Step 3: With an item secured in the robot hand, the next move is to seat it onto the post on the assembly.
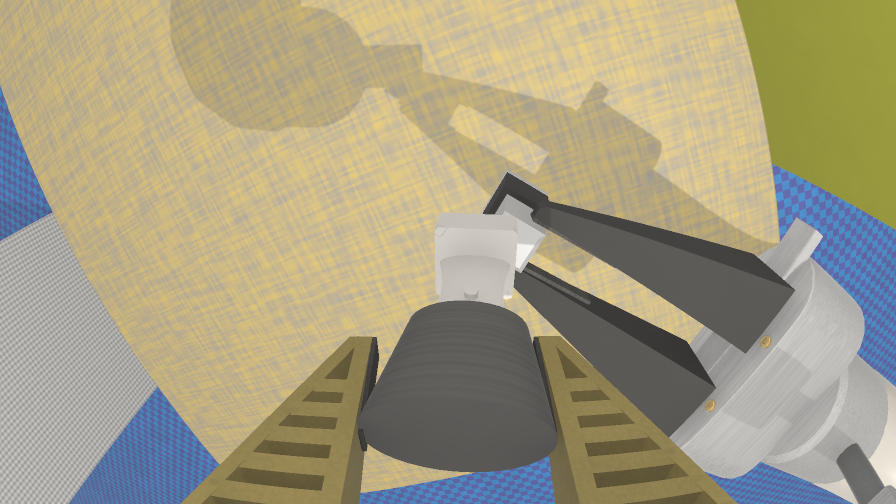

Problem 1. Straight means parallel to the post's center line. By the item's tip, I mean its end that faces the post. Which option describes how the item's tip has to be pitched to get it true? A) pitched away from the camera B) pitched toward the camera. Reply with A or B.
A

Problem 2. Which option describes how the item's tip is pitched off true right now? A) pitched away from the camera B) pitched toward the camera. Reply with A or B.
B

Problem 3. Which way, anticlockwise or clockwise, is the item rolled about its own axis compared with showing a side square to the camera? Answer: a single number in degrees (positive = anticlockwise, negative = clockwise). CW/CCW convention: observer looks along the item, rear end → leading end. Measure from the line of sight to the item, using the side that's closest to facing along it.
3.5

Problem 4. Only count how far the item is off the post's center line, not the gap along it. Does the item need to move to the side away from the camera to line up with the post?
Yes

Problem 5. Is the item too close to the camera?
Yes.

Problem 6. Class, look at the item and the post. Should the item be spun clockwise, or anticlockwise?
clockwise

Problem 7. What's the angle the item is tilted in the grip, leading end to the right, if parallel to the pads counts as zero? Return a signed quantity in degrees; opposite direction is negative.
6.2

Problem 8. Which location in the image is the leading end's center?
(476, 247)

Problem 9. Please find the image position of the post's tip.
(512, 244)

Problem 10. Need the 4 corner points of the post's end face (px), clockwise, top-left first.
(506, 219), (539, 238), (519, 268), (487, 250)

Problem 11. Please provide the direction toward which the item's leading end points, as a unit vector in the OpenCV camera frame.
[0.11, -0.52, 0.85]

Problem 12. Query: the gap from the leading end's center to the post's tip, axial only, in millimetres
18

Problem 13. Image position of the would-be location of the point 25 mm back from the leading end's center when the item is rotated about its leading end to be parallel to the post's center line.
(466, 284)

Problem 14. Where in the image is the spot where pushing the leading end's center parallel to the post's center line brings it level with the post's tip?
(482, 228)
